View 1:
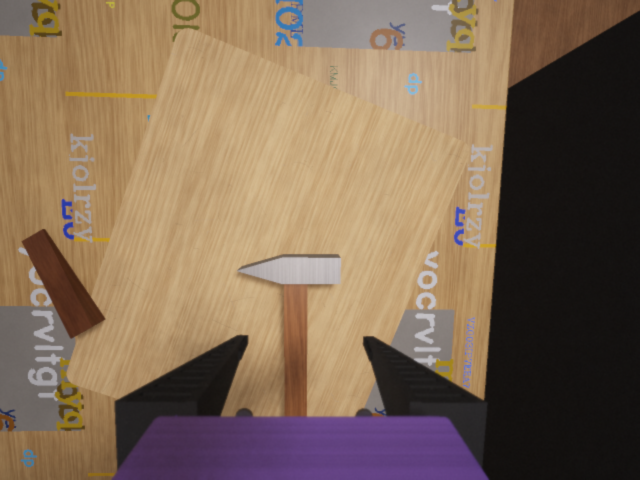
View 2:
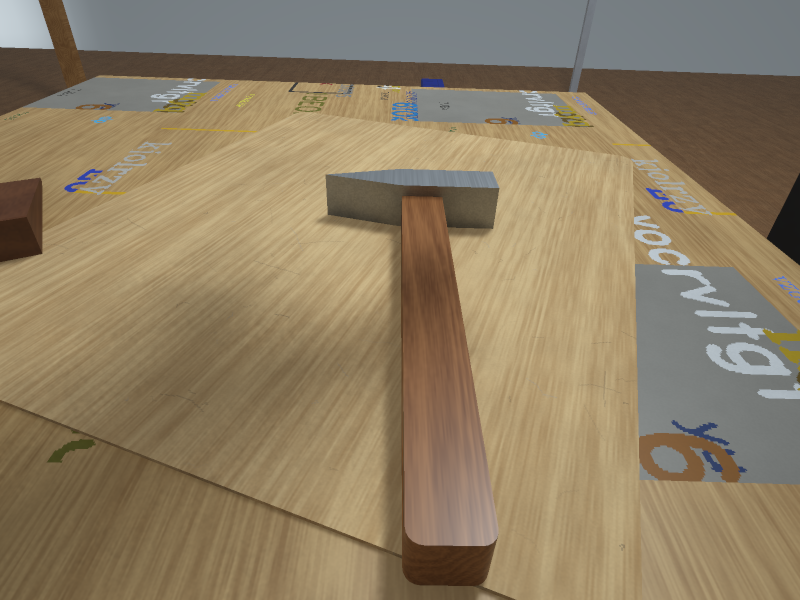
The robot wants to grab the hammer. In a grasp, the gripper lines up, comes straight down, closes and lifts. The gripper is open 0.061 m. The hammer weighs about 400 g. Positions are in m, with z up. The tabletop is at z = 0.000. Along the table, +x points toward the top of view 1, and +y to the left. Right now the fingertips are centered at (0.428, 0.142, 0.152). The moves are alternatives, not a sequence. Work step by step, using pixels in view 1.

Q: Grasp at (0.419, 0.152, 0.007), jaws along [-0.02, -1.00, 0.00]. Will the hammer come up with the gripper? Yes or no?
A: Open fingertips: (265, 287) and (327, 288)
Their height above the table: 0.007 m
Way in: clear.
The fingers overlap it by 0.011 m from their tips.
Width at the pads: 0.021 m
Once gripped, the pads press on it head-on.
Weight: about 400 g
Center of mass: (299, 281), 0.007 m horizontally from the middle of where it's gripped
The pads can hold that.
Answer: Yes

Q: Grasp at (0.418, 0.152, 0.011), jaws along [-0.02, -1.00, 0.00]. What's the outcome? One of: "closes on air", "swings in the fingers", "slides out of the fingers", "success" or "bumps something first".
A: Open fingertips: (264, 289) and (327, 290)
Their height above the table: 0.011 m
Way in: clear.
The fingers overlap it by 0.007 m from their tips.
Width at the pads: 0.021 m
Once gripped, the pads press on it head-on.
Weight: about 400 g
Center of mass: (299, 281), 0.009 m horizontally from the middle of where it's gripped
The pads can hold that.
Answer: success

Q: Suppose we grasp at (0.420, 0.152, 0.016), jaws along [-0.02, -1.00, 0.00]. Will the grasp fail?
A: Open fingertips: (263, 288) and (327, 289)
Their height above the table: 0.016 m
Way in: clear.
The fingers overlap it by 0.003 m from their tips.
Width at the pads: 0.021 m
Once gripped, the pads press on it head-on.
Weight: about 400 g
Center of mass: (299, 281), 0.007 m horizontally from the middle of where it's gripped
The pads can hold that.
Answer: No
